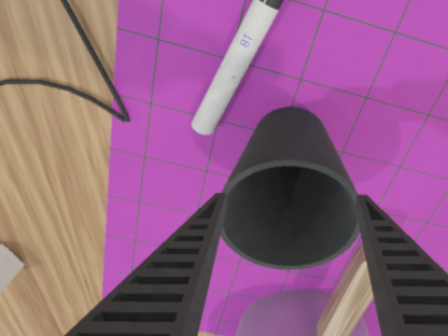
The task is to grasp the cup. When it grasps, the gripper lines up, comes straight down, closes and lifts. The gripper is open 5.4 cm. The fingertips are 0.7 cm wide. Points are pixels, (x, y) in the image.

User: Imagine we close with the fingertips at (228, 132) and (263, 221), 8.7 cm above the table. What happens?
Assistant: The fingers miss it, and close on air.
